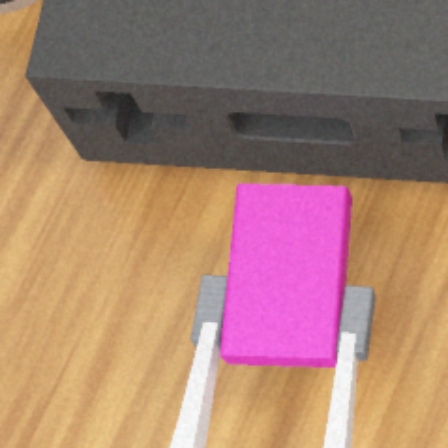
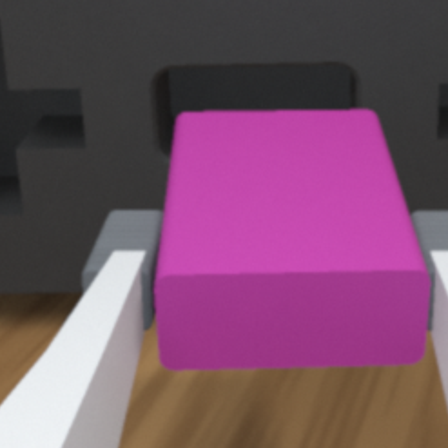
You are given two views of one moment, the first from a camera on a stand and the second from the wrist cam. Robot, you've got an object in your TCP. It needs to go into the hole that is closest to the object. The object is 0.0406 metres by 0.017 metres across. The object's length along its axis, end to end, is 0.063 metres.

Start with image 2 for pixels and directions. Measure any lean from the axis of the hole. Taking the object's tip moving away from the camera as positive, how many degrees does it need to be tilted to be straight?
6.0°

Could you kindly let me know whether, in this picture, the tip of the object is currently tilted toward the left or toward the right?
The tip is tilted toward the left.

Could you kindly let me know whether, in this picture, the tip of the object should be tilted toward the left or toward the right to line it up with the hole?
The tip should be tilted toward the right.

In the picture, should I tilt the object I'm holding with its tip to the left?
No

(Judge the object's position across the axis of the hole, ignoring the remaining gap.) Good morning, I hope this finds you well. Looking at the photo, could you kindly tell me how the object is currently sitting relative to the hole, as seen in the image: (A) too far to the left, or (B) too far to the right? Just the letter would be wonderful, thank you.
B

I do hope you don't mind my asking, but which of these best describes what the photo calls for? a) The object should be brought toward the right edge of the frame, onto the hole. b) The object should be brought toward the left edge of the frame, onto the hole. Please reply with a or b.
b

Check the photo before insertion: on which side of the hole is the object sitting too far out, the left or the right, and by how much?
The right, 5.0 mm
